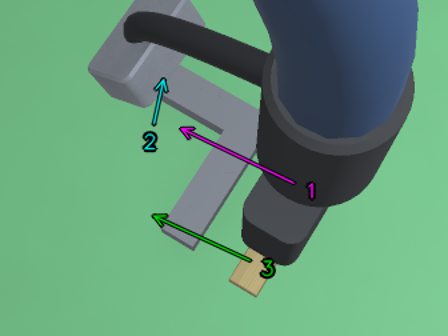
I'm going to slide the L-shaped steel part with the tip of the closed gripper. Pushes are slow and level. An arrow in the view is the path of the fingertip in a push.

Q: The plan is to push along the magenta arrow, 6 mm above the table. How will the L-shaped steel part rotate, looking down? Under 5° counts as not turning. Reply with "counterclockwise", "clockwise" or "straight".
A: straight

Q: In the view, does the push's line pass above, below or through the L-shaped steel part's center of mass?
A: Through it

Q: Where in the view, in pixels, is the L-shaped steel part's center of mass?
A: (205, 140)

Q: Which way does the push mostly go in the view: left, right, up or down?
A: left
